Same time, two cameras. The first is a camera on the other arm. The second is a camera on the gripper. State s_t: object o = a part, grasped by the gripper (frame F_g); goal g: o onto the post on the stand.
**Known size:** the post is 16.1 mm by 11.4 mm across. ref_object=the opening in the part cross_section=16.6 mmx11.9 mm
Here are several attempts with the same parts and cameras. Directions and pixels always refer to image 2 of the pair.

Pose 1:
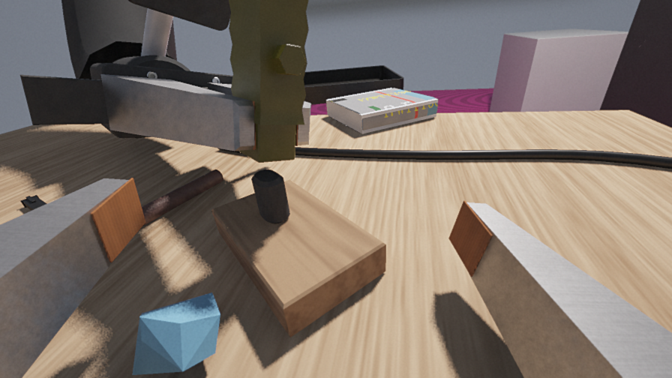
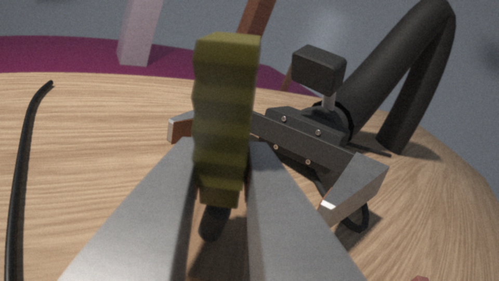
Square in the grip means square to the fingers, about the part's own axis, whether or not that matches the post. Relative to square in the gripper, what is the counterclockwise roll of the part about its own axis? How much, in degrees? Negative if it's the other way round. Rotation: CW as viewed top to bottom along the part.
-7

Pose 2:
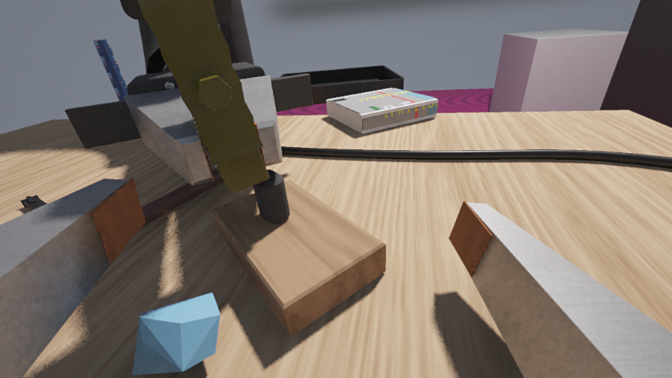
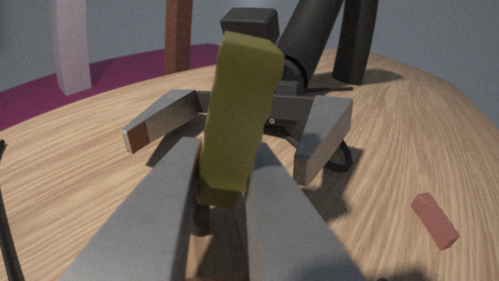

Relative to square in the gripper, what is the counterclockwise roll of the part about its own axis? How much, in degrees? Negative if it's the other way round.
1

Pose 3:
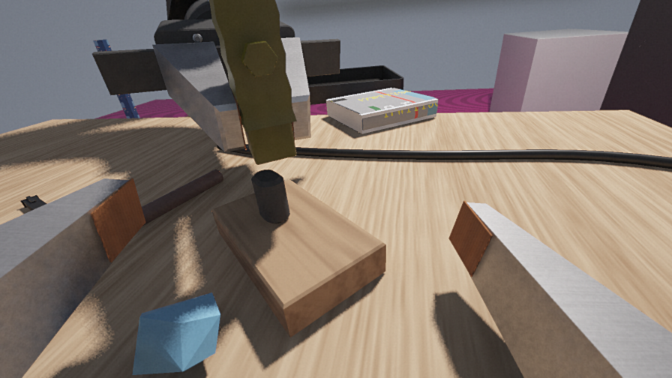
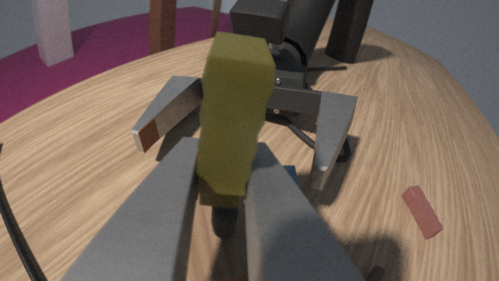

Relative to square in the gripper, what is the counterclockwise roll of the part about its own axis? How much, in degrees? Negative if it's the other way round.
0

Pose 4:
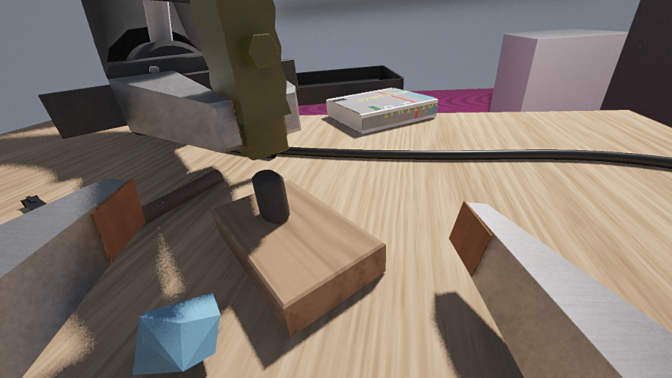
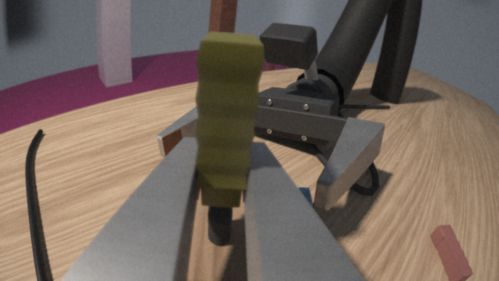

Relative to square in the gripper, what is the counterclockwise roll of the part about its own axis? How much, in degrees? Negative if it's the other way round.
0
